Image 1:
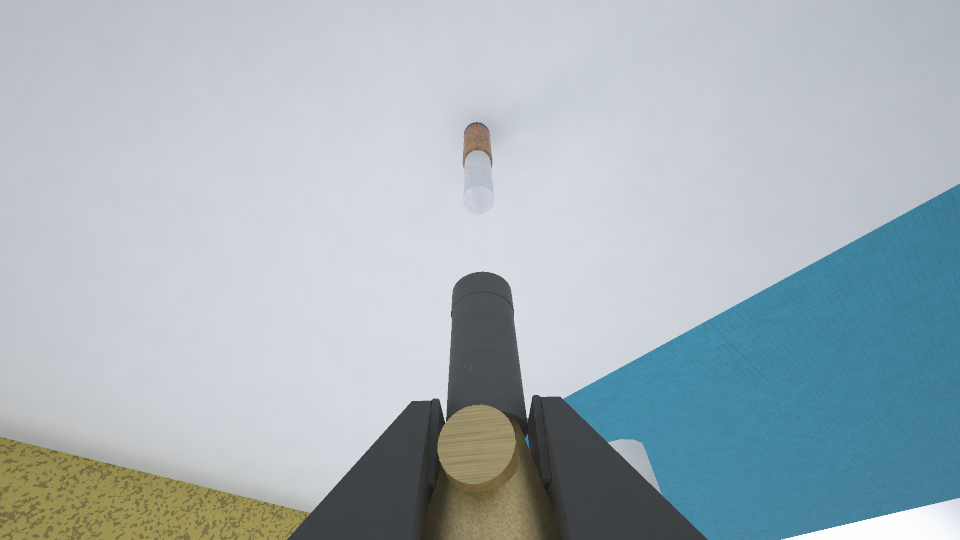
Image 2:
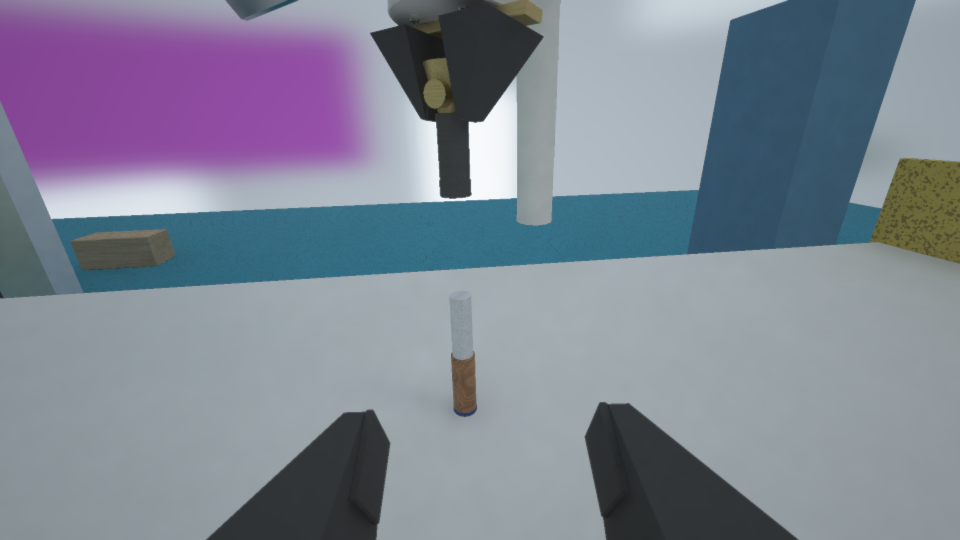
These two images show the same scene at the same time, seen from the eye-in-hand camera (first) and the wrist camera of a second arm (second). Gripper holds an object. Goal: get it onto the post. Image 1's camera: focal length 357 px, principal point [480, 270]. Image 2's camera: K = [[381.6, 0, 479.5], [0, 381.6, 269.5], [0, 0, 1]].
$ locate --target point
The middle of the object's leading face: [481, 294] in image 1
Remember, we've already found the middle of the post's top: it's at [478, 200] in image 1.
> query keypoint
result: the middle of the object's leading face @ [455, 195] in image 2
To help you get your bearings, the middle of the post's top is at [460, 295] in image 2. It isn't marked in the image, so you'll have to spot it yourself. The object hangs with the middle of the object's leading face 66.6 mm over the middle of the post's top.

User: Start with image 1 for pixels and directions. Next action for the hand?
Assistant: It's lined up and straight, so slide it straight on.
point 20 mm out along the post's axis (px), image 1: [479, 221]
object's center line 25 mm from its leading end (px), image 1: [484, 355]
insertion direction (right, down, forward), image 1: [-0.02, -0.62, 0.78]
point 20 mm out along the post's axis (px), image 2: [459, 267]
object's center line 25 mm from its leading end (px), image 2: [453, 153]
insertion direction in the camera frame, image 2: [0.02, 0.93, 0.36]
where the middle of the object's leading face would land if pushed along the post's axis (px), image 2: [460, 295]
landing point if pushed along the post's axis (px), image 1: [478, 200]
